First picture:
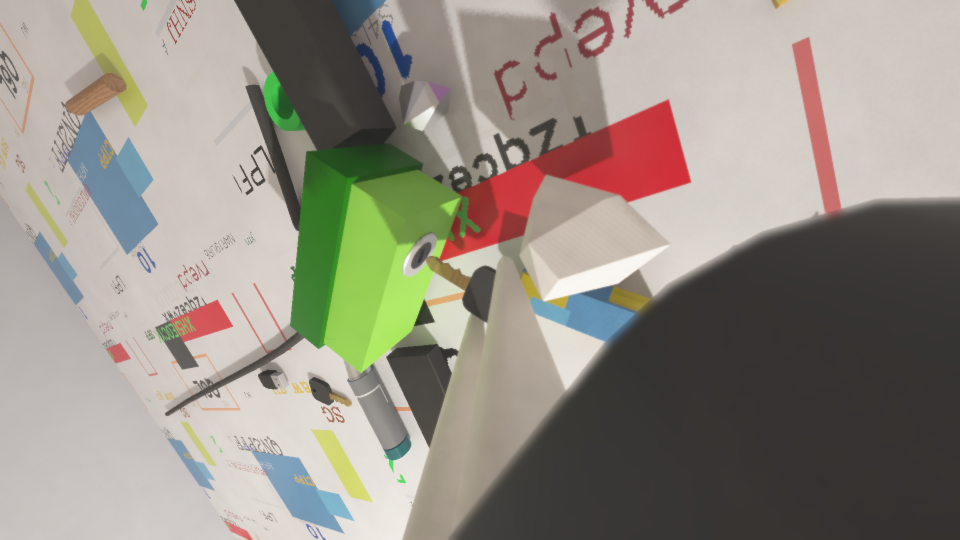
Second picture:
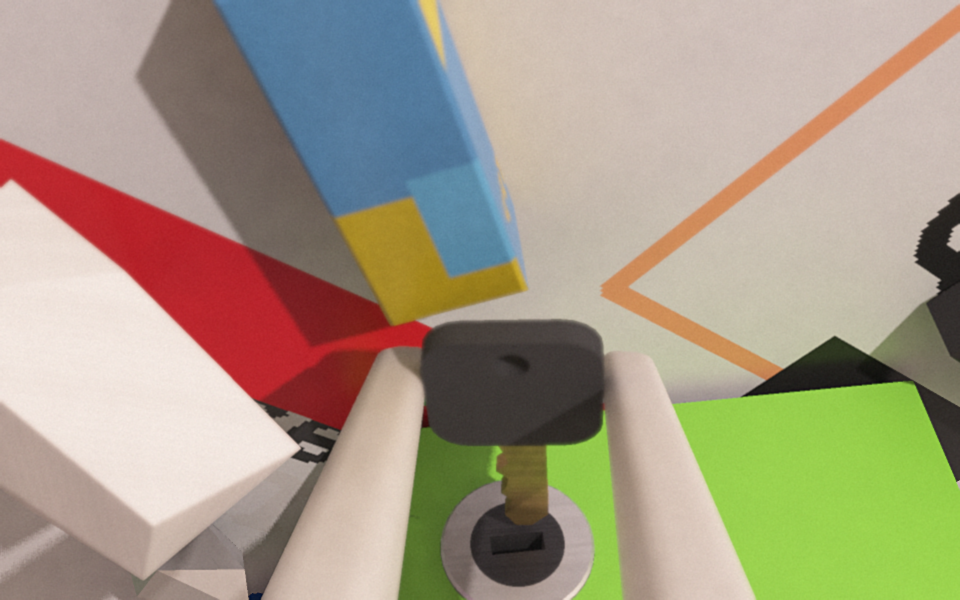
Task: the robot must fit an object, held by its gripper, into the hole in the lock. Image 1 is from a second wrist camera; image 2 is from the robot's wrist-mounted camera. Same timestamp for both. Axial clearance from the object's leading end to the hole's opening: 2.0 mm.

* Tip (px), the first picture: (428, 258)
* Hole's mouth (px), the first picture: (421, 255)
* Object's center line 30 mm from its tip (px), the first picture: (490, 296)
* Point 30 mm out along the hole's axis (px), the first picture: (483, 297)
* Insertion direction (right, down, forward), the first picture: [-0.82, -0.54, 0.21]
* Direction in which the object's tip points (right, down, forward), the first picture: [-0.83, -0.49, 0.24]
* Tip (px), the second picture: (524, 517)
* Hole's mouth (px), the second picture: (517, 543)
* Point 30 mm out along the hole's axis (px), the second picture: (521, 414)
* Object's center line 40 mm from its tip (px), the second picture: (509, 332)
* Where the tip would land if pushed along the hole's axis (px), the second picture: (524, 525)
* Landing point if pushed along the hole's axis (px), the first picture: (424, 255)

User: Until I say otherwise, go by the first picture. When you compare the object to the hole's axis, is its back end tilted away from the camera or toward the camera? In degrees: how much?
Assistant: Toward, 2.1°

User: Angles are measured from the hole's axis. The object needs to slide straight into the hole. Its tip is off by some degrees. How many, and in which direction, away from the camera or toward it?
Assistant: 2.1 degrees, away from the camera.

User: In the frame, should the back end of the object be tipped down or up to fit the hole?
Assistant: down

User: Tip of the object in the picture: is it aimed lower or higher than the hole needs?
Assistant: lower

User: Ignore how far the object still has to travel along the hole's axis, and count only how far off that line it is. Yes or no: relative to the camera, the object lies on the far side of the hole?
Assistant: Yes

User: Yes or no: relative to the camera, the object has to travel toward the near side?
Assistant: Yes

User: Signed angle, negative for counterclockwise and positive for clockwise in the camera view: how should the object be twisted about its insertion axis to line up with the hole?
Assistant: -8.2°

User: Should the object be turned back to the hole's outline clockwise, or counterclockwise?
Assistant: counterclockwise

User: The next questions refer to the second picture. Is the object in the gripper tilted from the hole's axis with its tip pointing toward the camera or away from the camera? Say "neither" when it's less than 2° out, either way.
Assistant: neither
